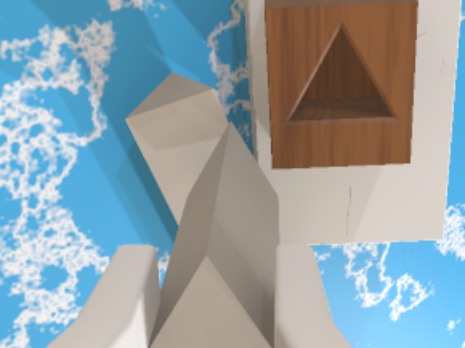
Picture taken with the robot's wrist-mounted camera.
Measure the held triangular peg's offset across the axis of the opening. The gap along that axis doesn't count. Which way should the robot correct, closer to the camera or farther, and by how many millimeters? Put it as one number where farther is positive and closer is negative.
-22 mm

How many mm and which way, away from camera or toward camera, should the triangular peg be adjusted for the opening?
22 mm toward the camera.

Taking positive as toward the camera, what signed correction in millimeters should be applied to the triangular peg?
+22 mm

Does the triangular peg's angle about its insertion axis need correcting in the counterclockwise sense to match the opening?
Yes.

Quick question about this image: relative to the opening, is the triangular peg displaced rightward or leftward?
It's displaced leftward.

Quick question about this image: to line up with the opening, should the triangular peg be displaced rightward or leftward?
It should be displaced rightward.
